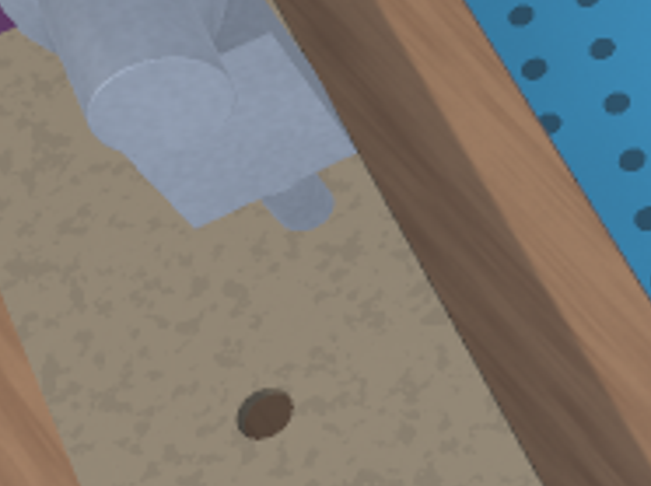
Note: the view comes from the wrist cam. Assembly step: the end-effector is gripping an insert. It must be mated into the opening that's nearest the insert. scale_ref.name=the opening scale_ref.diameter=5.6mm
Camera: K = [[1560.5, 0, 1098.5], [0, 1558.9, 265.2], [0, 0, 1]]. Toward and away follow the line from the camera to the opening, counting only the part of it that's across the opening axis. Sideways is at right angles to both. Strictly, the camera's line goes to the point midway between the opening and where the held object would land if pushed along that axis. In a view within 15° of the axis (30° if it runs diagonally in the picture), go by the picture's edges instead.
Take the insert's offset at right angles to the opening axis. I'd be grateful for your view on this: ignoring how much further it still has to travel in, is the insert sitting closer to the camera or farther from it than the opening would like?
closer

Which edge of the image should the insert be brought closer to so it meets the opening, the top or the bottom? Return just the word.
bottom

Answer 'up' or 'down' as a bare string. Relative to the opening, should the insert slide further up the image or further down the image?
down

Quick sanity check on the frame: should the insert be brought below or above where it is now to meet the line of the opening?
Below

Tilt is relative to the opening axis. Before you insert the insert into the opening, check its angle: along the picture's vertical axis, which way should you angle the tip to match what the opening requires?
Up
